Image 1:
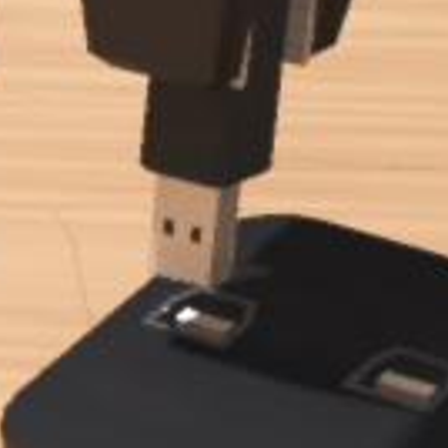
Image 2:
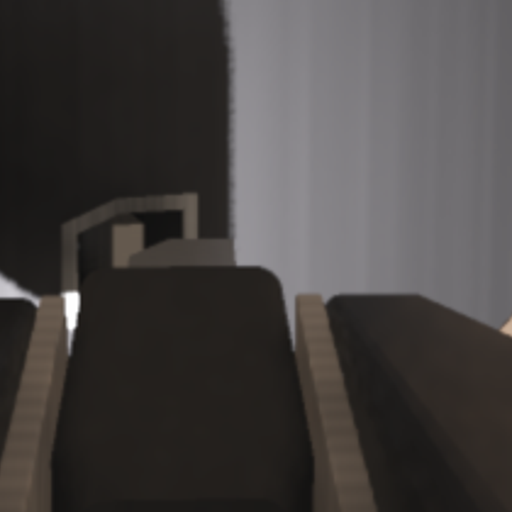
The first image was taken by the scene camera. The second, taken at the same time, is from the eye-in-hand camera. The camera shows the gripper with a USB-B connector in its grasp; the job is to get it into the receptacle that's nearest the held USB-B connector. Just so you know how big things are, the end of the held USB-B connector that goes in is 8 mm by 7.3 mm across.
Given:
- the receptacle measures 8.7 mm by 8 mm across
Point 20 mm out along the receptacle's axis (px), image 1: (202, 157)
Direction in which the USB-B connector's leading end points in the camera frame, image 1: [-0.11, 0.99, 0.10]
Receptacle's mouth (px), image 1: (205, 314)
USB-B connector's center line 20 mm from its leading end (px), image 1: (212, 99)

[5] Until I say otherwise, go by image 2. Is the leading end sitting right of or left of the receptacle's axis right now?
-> Right

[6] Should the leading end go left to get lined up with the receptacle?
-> Yes
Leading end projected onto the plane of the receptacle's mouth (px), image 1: (194, 322)
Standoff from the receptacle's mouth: 6.3 mm
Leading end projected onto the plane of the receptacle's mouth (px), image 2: (159, 269)

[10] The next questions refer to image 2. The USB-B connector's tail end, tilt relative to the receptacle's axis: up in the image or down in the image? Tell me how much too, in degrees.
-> Down, 1°

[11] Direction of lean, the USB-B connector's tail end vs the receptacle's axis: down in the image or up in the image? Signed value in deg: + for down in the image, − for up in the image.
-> 1
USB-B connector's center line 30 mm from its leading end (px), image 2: (182, 456)
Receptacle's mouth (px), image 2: (130, 270)

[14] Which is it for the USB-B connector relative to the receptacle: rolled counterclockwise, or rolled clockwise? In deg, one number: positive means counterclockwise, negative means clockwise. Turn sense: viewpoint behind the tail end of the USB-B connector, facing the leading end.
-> 0
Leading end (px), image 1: (193, 273)

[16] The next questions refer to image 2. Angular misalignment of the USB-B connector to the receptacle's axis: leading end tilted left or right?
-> Right
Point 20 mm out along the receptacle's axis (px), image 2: (205, 352)
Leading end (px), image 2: (181, 292)

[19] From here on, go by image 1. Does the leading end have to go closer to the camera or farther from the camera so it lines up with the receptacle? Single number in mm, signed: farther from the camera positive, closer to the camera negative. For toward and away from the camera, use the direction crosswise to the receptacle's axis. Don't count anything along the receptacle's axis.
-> 1.7

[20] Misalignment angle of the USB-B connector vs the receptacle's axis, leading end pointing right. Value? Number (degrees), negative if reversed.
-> -7

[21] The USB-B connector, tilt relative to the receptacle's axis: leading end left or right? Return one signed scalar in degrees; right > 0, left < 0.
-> -7
